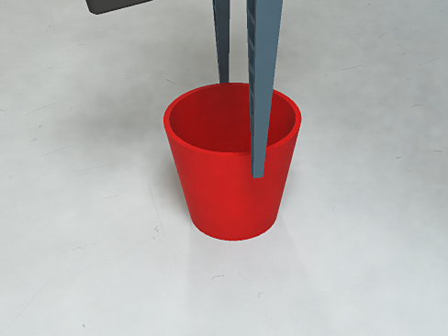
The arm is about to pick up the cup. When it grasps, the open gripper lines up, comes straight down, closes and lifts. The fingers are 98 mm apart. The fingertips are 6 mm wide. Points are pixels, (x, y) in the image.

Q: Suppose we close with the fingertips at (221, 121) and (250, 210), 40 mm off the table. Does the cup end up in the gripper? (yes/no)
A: yes
